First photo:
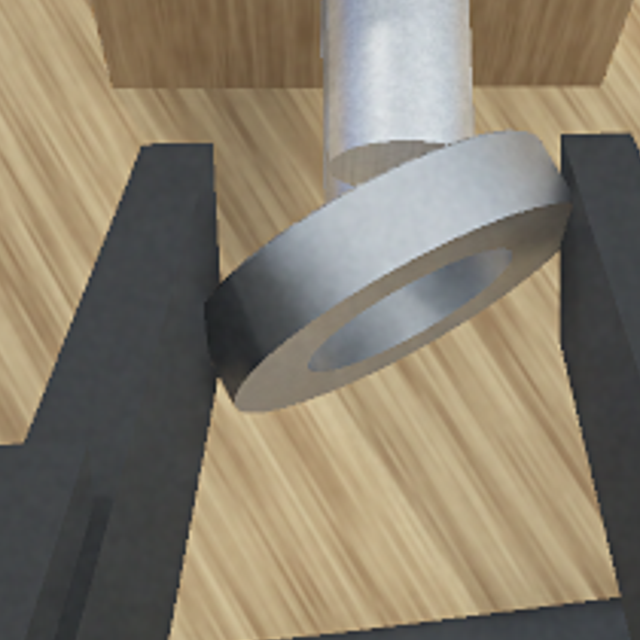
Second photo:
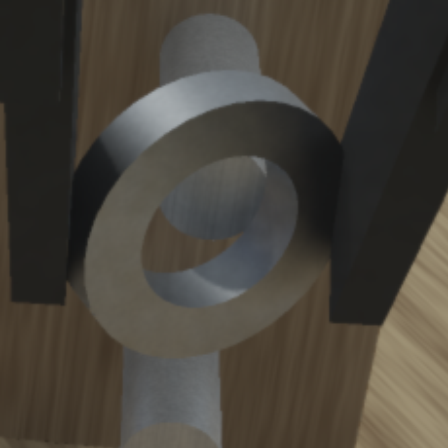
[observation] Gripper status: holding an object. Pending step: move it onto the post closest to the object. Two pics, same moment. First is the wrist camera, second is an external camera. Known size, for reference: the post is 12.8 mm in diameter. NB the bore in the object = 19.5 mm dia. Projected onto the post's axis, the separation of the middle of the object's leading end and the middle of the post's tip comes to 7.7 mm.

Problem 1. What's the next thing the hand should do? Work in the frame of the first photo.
Swing the object's back end 28° left and 2° to the near side, pivoting on its leading end. Shift the object 3 mm right and 3 mm to the far side. Then push it straight on.
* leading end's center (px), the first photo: (369, 238)
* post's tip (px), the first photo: (402, 166)
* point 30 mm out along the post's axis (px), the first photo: (411, 510)
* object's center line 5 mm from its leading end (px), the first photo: (398, 289)
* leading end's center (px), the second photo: (190, 199)
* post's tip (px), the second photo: (212, 192)
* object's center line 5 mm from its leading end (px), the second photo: (211, 222)
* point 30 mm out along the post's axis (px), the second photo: (216, 338)
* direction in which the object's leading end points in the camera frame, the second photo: [-0.46, -0.51, 0.73]
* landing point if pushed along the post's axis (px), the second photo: (190, 165)
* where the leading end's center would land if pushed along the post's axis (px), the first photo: (368, 153)
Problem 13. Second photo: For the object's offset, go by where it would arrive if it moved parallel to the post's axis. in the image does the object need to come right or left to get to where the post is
right
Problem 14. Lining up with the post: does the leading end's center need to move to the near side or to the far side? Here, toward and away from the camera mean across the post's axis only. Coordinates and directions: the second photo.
far side
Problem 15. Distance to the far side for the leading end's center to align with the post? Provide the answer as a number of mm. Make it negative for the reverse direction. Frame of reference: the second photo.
4
